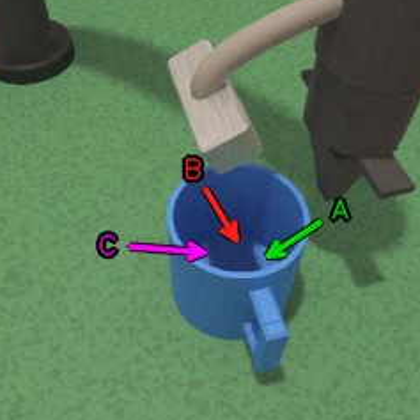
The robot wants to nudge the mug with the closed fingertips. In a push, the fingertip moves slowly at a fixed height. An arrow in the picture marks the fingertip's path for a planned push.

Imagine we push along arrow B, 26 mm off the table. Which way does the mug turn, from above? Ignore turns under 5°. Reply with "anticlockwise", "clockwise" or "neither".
clockwise
